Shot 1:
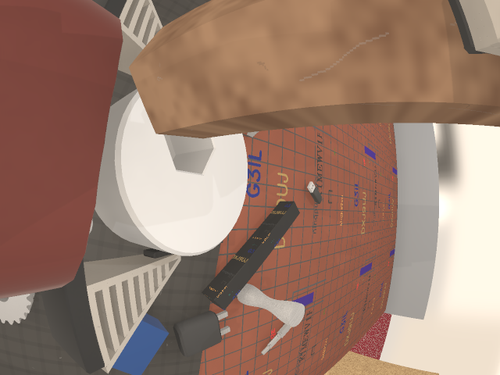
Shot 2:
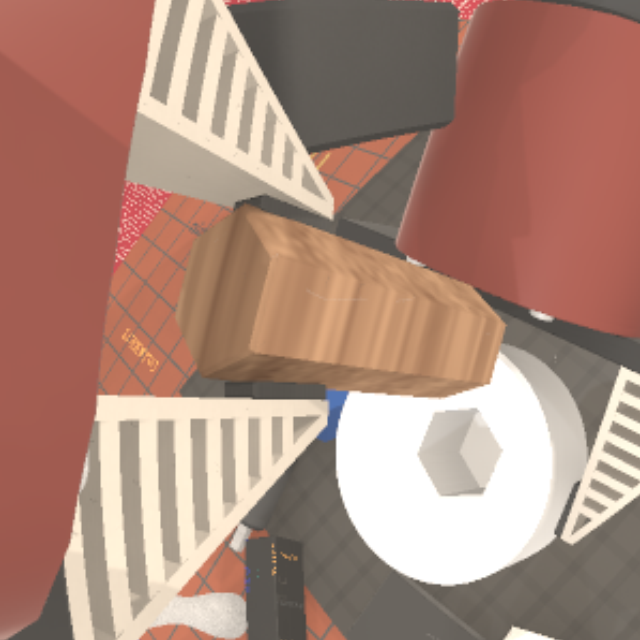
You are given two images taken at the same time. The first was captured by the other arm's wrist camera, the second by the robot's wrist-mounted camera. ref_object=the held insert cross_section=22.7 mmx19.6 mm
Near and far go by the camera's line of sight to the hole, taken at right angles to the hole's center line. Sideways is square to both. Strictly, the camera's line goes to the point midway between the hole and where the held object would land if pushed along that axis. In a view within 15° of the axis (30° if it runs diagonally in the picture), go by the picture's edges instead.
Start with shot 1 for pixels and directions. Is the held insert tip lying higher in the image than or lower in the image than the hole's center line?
Higher
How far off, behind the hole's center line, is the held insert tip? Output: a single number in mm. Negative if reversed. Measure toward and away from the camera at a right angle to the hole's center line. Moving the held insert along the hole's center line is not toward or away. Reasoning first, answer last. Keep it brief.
Shot 1: leading end at (180, 84), hole at (192, 140)
Shot 2: leading end at (457, 342), hole at (456, 452)
Let g be the gap along the axis, d the offset away from shot 1's camera, and s the offset downward in shot 1
s ≈ -13.7 mm
In shot 1 it looks -0.4 mm out along the axis: 0.73 g + 0.68 d + 0.09 s = -0.4
In shot 2 it looks -21.1 mm across the axis (down is positive): 1.0 d - 0.05 s = -21.1
Solving: g = 21.4 mm, d = -21.8 mm
Final answer: -21.8
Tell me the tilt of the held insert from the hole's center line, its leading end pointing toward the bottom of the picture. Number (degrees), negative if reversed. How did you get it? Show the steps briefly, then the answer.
Leading end at (180, 84)
30 mm back along its center line: (358, 41)
If it were straight, that would be at (356, 32)
The difference has a component of 9.7 px toward the bottom of the picture
At about 7.48 px/mm, that's 9.7 / 7.48 = 1.3 mm
Its tail end leans asin(1.3 / 30) = 2° that way, so its leading end points toward the top of the picture
Final answer: -2
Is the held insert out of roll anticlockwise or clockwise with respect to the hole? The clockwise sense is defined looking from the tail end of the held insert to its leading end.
Anticlockwise
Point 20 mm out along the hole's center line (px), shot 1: (246, 130)
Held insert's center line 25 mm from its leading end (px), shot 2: (373, 324)
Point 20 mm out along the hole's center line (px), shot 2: (407, 456)
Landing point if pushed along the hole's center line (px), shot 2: (505, 353)
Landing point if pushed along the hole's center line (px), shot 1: (122, 113)
